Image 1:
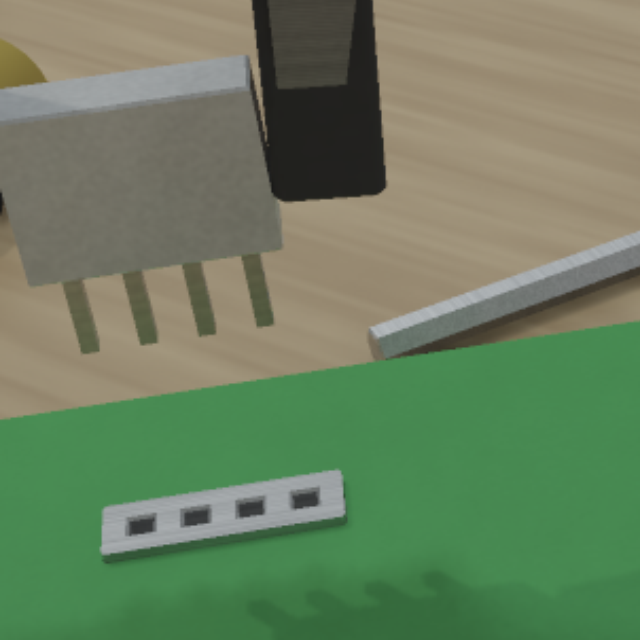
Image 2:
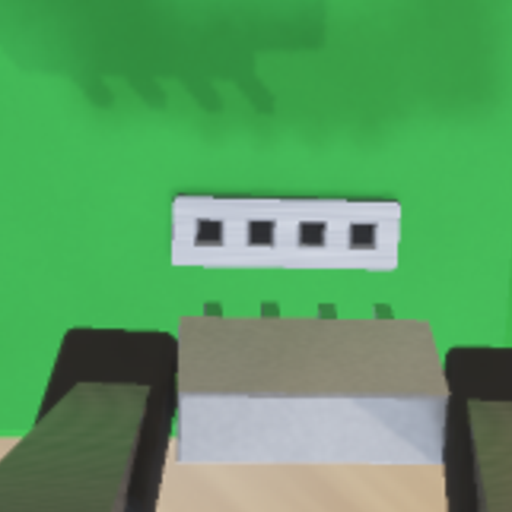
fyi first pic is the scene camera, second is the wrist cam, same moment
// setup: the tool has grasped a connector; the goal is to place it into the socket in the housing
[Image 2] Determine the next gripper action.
It's lined up and straight, so push it straight in.
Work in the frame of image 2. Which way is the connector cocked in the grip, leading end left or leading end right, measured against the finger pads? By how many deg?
5° left
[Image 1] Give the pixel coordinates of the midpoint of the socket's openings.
(223, 511)
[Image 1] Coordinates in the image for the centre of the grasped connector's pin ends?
(178, 334)
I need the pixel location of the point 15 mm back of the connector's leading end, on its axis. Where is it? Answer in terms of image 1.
(142, 188)
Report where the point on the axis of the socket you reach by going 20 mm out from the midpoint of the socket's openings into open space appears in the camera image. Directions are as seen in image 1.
(180, 335)
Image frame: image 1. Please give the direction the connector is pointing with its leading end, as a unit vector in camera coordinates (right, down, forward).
[0.07, 0.79, 0.61]
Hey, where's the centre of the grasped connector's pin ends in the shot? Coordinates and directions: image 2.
(297, 310)
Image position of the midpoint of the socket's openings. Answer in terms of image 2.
(286, 234)
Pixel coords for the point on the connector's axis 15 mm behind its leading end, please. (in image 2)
(306, 379)
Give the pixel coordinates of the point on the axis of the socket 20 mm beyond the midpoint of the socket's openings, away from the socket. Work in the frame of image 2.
(296, 312)
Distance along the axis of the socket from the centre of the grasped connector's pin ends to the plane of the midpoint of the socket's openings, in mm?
20.3 mm
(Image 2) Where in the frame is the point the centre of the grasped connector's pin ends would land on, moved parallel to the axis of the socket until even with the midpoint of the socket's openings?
(287, 231)
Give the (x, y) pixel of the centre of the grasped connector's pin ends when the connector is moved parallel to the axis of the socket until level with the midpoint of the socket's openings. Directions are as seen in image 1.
(222, 513)
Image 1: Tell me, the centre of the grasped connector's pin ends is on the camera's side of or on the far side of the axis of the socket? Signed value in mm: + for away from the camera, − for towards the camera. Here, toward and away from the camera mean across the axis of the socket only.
-0.3
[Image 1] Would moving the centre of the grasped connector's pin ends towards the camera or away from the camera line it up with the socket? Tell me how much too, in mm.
0.3 mm away
